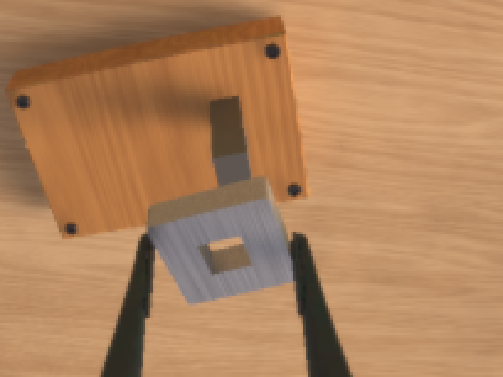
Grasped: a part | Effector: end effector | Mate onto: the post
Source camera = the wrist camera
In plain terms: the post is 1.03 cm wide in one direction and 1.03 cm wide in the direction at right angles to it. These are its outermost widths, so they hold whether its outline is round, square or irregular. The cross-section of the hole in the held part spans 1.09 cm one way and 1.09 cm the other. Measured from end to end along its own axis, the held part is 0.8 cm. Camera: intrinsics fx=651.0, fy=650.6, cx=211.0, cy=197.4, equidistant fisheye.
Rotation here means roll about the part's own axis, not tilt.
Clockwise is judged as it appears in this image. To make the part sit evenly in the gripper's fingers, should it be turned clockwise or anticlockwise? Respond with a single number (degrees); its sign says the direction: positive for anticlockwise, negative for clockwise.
-19
